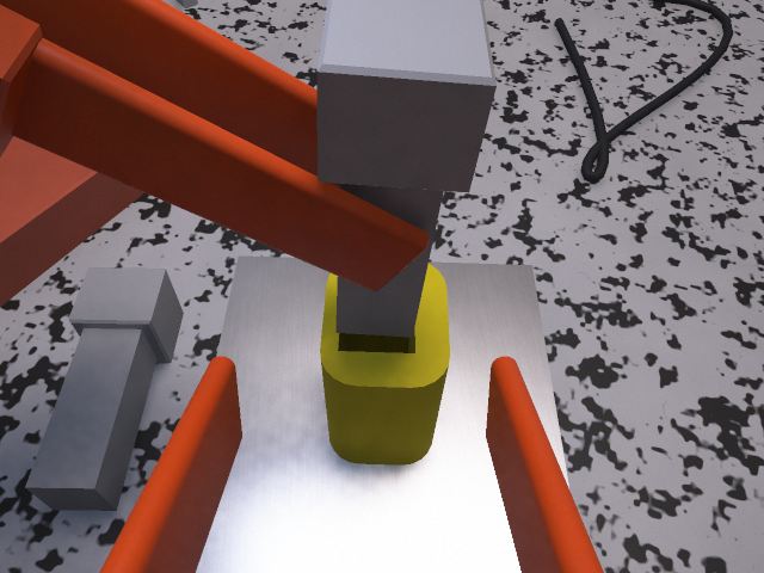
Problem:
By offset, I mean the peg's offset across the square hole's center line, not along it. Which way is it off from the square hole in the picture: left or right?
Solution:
Left

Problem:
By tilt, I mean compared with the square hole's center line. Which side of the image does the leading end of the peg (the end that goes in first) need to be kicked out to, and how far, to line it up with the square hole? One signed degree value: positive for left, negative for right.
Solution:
-3.1°

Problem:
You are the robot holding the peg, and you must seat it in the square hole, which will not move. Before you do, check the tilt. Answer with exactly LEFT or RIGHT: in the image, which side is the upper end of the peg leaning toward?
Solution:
RIGHT

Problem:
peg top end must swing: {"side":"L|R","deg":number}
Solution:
{"side":"L","deg":3.1}
